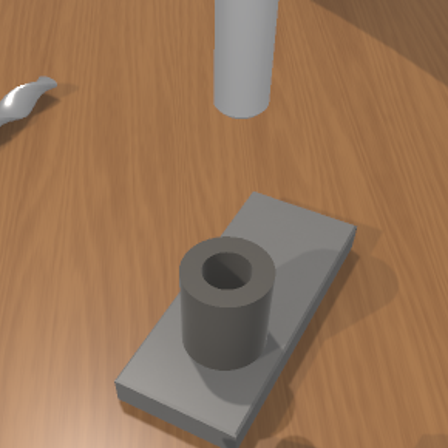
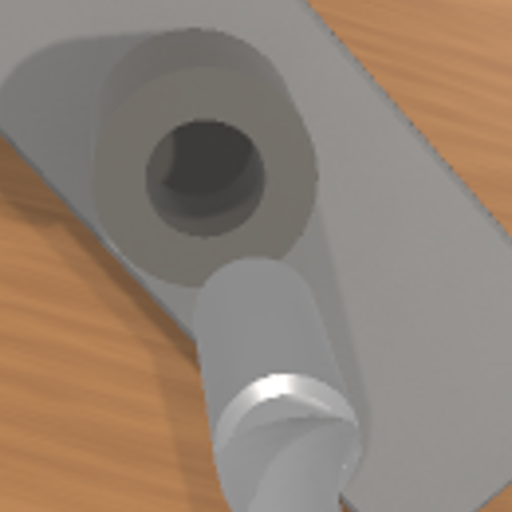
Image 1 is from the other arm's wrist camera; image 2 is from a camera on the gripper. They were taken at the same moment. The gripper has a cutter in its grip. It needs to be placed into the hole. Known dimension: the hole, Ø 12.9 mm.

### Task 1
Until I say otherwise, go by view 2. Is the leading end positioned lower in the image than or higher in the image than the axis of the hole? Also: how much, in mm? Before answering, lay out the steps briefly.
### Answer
Leading end at (254, 313), hole at (205, 179)
Gap along the axis ≈ 43.8 mm
Pushed straight in, it lands at (225, 200)
Its miss has a component of 22.1 px down in the image
Scale that way ≈ 9.11 px/mm
Offset = 22.1 / 9.11 = 2.4 mm
=> Lower, 2.4 mm
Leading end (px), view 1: (241, 105)
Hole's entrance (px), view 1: (227, 270)
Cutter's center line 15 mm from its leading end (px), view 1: (245, 29)
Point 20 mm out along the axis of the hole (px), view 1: (229, 209)
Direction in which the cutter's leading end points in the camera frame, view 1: [0.02, 0.57, 0.82]
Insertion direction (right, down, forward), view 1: [0.02, 0.57, 0.82]
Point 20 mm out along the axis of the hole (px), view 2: (215, 223)
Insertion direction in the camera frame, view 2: [-0.11, -0.24, 0.97]
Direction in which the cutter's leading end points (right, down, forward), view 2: [-0.11, -0.24, 0.97]
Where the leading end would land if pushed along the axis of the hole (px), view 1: (232, 262)
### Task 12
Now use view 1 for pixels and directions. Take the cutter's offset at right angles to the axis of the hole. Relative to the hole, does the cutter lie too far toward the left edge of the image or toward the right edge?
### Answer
It lies too far toward the right edge.
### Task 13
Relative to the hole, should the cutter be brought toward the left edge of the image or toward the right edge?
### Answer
It should be brought toward the left edge.
